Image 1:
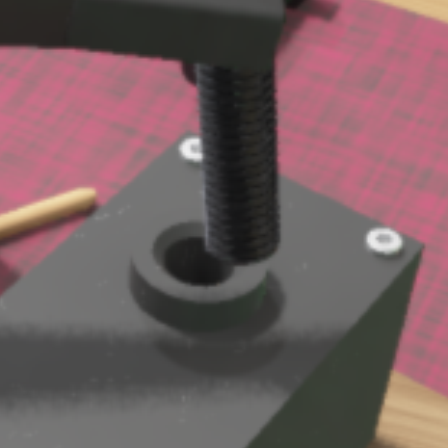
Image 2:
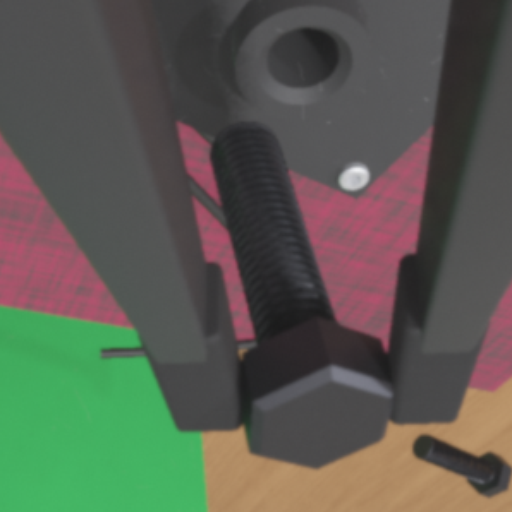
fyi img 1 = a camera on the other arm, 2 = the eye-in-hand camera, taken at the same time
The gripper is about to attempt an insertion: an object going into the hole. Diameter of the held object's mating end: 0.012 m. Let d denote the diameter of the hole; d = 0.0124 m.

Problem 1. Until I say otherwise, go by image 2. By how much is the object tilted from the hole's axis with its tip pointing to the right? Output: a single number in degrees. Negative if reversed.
-6
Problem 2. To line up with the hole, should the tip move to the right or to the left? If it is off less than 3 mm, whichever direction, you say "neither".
Right
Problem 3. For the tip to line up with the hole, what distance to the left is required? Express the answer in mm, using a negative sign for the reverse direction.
-11.8
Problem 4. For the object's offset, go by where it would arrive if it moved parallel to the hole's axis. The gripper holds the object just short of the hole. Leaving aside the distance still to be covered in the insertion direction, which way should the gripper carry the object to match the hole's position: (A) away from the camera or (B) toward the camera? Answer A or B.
B
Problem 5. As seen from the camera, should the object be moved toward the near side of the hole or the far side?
near
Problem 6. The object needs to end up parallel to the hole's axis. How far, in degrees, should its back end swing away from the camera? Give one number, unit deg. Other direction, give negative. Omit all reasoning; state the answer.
8
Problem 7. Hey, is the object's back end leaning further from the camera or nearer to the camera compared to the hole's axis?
Nearer
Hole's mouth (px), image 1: (200, 253)
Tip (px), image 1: (243, 244)
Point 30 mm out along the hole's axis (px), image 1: (219, 110)
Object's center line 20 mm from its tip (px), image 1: (238, 138)
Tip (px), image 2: (244, 150)
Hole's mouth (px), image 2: (304, 66)
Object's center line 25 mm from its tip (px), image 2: (273, 252)
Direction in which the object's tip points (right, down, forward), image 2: [-0.20, -0.79, 0.58]
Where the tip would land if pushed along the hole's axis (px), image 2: (237, 95)
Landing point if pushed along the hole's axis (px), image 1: (234, 302)
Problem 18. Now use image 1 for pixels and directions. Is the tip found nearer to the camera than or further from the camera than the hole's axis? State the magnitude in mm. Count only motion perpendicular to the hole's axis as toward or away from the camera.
10.5 mm nearer
